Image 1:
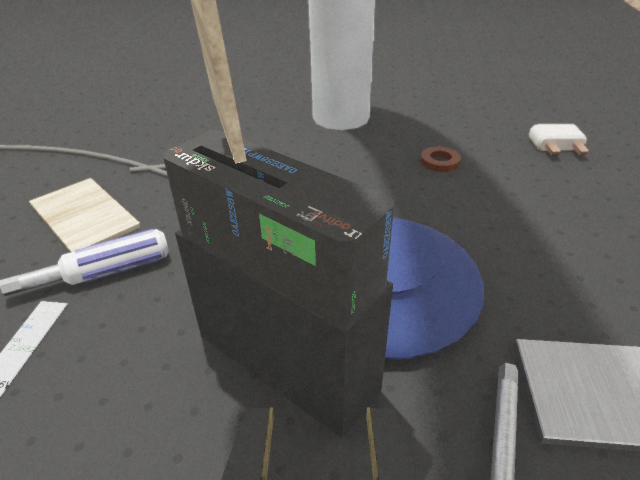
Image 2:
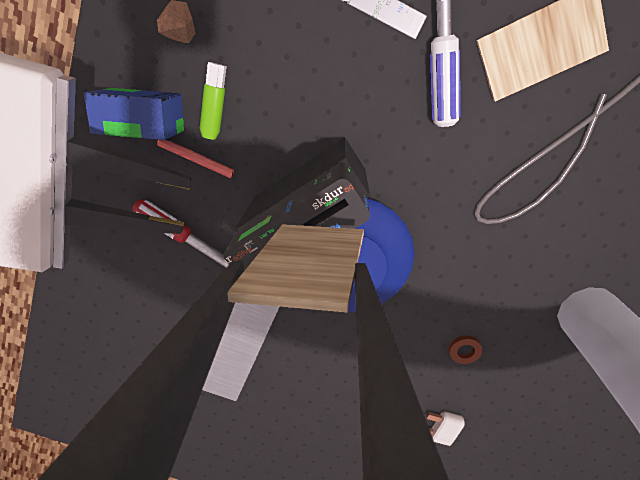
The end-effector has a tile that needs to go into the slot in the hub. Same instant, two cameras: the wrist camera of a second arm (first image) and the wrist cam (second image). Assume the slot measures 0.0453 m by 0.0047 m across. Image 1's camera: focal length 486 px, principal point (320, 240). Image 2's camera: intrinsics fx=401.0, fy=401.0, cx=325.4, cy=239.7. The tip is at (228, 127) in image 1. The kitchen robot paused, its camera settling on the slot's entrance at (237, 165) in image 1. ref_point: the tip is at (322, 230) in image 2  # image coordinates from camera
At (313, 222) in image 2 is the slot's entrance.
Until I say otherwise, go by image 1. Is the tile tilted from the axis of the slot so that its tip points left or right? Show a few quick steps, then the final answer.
Tip at (228, 127)
30 mm back along its center line: (211, 45)
If it were straight, that would be at (216, 40)
The difference has a component of 5.8 px left
At about 3.2 px/mm, that's 5.8 / 3.2 = 1.8 mm
Its back end leans asin(1.8 / 30) = 3° that way, so its tip points right
Final answer: Right
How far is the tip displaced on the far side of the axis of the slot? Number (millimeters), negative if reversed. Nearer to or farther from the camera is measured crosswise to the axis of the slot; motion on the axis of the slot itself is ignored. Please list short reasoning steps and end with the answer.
Image 1: tip at (228, 127), slot at (237, 165)
Image 2: tip at (322, 230), slot at (313, 222)
Let g be the gap along the axis, d the offset away from image 1's camera, and s the offset to the right in image 1
s ≈ -1.2 mm
In image 1 it looks 13.7 mm out along the axis: 0.87 g + 0.49 d = 13.7
In image 2 it looks 5.5 mm across the axis (right is positive): 1.0 d + 0.06 s = 5.5
Solving: g = 12.6 mm, d = 5.6 mm
Final answer: 5.6
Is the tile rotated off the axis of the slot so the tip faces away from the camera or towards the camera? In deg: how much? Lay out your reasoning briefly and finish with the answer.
If it were straight, the tile would be seen about 65° from end-on
It's seen about 58° from end-on
Its back end leans 65 - 58 = 7° towards the camera, so its tip points away from the camera
Final answer: Away, 7°
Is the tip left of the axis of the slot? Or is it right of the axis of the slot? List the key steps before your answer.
Tip at (228, 127), slot at (237, 165)
Gap along the axis ≈ 12.6 mm
Pushed straight in, it lands at (232, 158)
Its miss has a component of 3.4 px left
Scale that way ≈ 2.73 px/mm
Offset = 3.4 / 2.73 = 1.2 mm
Final answer: Left
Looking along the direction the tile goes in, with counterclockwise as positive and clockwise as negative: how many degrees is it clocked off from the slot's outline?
-34°
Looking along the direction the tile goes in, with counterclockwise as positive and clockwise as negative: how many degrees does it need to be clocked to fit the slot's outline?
34°
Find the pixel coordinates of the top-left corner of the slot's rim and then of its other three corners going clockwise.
(191, 150), (201, 145), (288, 182), (278, 188)
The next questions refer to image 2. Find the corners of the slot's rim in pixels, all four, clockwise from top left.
(279, 238), (344, 198), (349, 204), (284, 244)
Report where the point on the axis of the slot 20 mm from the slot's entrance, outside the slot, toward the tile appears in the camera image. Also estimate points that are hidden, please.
(310, 236)
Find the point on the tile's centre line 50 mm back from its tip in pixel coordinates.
(303, 268)
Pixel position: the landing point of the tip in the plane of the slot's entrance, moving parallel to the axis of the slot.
(323, 221)
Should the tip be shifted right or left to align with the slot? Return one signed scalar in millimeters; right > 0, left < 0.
-5.5
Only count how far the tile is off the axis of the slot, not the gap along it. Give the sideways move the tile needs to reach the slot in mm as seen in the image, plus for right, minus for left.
-5.5 mm
